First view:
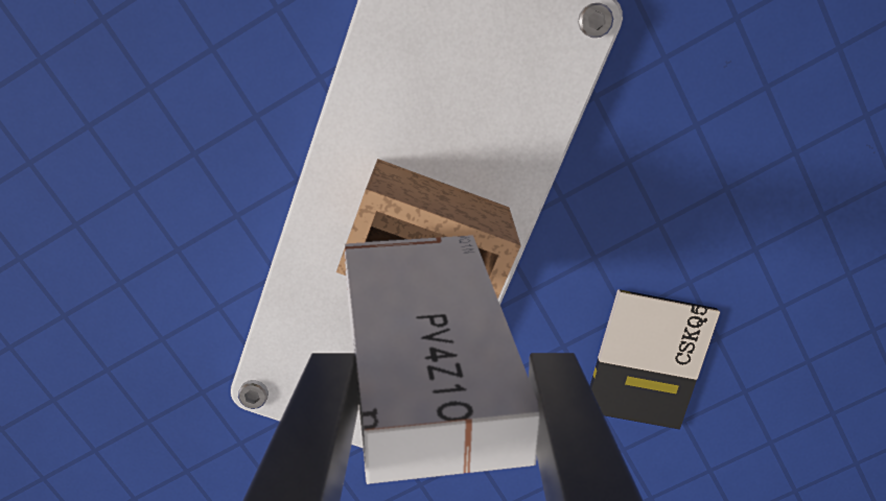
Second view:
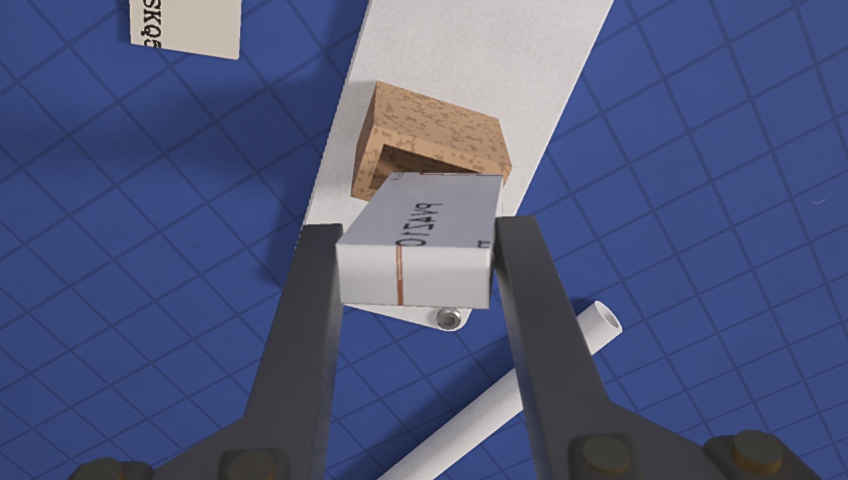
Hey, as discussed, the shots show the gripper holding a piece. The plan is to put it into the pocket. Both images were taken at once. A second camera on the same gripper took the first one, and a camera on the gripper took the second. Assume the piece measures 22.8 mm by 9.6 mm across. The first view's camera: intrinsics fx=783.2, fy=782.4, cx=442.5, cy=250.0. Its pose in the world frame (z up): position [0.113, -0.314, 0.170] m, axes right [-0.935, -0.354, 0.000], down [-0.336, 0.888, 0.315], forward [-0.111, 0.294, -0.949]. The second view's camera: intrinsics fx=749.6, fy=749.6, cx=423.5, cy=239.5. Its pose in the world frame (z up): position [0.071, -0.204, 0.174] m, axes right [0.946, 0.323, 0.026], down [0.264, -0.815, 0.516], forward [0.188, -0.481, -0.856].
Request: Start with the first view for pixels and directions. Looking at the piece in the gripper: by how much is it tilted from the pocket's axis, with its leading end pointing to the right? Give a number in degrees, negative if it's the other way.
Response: -10

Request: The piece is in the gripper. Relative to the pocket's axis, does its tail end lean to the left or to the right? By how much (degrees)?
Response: Right, 10°

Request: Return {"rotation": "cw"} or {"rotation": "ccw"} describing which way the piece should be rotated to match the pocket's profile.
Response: {"rotation": "cw"}

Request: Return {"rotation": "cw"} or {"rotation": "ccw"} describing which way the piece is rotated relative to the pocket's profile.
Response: {"rotation": "ccw"}

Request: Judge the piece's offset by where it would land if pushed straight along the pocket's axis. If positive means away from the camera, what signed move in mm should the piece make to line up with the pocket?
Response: +1 mm

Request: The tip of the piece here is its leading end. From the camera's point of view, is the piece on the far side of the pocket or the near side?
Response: The near side

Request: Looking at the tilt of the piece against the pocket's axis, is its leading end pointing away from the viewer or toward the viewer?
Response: Toward
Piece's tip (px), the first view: (409, 261)
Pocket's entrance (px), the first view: (427, 259)
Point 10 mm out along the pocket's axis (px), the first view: (426, 277)
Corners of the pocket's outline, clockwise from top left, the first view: (376, 210), (498, 255), (477, 305), (357, 263)
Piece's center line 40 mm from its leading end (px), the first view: (445, 413)
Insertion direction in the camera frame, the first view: [0.00, -0.31, 0.95]
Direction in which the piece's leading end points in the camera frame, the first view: [-0.16, -0.51, 0.85]
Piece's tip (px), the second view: (447, 195)
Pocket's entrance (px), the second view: (430, 182)
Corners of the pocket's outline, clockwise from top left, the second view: (383, 143), (493, 176), (474, 218), (368, 188)
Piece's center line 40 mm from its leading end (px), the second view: (418, 262)
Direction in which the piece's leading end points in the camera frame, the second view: [0.14, -0.32, 0.94]
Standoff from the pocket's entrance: 4 mm
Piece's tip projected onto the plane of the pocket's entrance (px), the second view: (446, 185)
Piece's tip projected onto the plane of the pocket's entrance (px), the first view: (410, 253)

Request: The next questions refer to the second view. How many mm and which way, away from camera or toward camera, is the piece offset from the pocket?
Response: 1 mm away from the camera.

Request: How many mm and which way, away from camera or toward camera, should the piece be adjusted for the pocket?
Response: 1 mm toward the camera.
